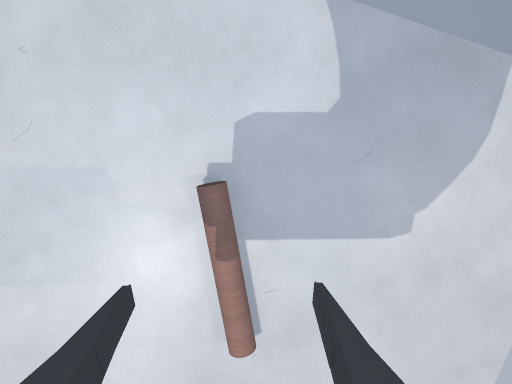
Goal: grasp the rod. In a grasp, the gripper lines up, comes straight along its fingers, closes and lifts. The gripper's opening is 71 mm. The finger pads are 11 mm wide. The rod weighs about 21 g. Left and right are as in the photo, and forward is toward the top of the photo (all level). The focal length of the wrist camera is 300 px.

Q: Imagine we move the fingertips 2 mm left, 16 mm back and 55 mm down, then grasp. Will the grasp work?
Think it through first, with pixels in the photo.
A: Open fingertips: [167, 274] and [289, 272]
Their height above the table: 10 mm
Way in: clear.
The fingers overlap it by 9 mm from their tips.
Width at the pads: 17 mm
Once gripped, the pads press on it about 15° from head-on.
Weight: about 21 g
Center of mass: [227, 269]
The pads can hold that.
Answer: Yes
